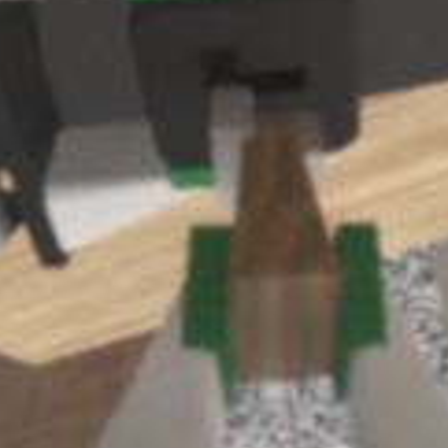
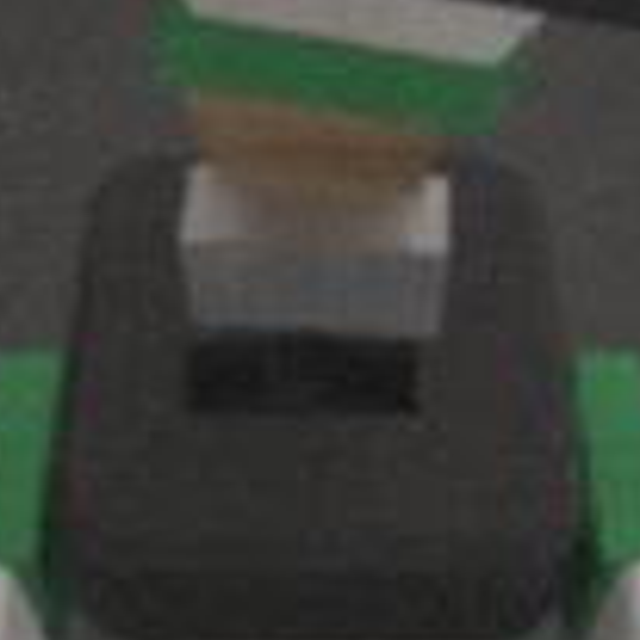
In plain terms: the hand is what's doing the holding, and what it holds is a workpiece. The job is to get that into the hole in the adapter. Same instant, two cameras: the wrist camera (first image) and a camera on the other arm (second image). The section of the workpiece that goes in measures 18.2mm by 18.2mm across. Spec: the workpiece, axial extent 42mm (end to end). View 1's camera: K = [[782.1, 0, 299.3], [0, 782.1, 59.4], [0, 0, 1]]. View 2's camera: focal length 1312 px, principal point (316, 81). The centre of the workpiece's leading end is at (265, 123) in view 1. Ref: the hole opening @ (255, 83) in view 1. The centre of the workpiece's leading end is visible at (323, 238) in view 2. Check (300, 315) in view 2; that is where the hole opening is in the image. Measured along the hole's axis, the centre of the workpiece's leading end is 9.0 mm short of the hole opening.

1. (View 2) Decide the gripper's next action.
Twist the workpiece 4° anticlockwise, as seen from its rear end. Move the workpiece 1.9 mm to the left and 1.2 mm nearer to the camera. Then push it straight in.
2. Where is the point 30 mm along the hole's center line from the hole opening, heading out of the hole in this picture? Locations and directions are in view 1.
(264, 207)
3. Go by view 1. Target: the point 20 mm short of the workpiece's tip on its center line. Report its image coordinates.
(273, 208)
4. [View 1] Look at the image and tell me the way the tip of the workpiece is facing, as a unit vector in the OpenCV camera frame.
[-0.10, -0.59, 0.80]
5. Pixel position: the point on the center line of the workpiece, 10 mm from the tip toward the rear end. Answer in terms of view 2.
(322, 155)
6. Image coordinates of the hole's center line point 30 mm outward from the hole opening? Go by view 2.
(296, 62)
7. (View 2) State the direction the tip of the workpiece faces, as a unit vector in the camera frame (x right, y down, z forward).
[0.01, 0.70, 0.72]
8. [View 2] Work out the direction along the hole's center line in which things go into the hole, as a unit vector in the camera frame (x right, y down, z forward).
[0.00, 0.69, 0.72]
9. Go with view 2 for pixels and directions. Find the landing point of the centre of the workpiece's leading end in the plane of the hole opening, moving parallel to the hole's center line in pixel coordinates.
(323, 303)
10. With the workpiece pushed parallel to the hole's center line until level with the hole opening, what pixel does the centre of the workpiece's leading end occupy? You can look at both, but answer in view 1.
(263, 91)
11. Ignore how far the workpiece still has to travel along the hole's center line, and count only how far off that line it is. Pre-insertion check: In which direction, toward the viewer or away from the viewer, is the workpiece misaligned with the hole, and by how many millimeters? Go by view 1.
Away from the viewer, 1.8 mm
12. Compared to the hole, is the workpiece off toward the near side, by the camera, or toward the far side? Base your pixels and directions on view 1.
Toward the far side, 1.8 mm.
